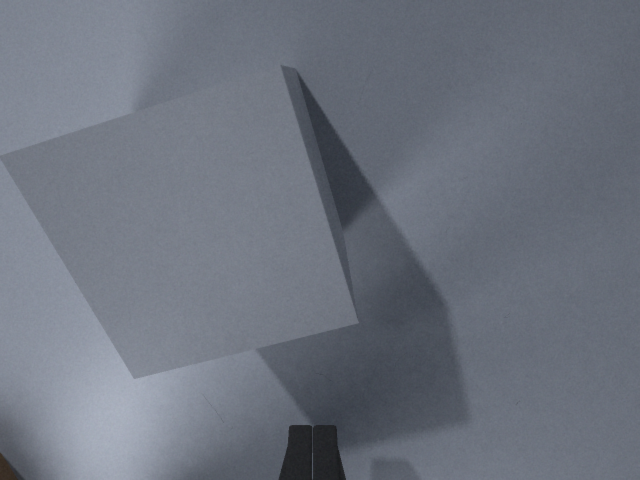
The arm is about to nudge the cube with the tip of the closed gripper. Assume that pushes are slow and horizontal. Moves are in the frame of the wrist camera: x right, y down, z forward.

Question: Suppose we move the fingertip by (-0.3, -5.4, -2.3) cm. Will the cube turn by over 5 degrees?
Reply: Yes

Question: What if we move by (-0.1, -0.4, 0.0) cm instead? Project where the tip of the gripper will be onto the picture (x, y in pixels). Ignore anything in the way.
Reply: (309, 424)

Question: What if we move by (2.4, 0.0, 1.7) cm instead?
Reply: (388, 412)

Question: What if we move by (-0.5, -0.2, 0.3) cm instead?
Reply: (295, 426)

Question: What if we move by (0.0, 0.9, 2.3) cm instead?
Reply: (315, 431)
